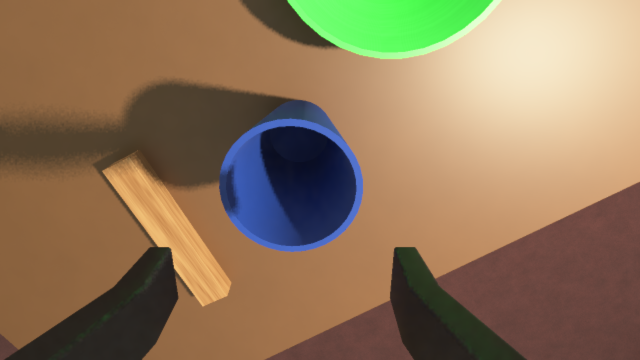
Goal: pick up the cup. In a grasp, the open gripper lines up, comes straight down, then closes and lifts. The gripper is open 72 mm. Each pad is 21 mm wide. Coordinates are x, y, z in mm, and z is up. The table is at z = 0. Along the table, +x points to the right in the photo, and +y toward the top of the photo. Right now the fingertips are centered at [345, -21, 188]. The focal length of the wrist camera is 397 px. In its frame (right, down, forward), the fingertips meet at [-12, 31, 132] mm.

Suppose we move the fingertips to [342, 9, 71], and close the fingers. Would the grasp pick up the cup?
No.

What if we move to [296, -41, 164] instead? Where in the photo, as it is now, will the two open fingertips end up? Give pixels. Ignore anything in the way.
[80, 282] and [258, 281]

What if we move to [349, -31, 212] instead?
[164, 354] and [418, 353]

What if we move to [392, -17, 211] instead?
[318, 309] and [576, 308]

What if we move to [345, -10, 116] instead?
[219, 169] and [366, 169]

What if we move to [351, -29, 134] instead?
[228, 220] and [383, 220]

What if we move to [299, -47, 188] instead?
[55, 338] and [258, 337]

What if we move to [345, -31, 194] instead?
[173, 312] and [393, 311]

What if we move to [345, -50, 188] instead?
[186, 343] and [386, 342]
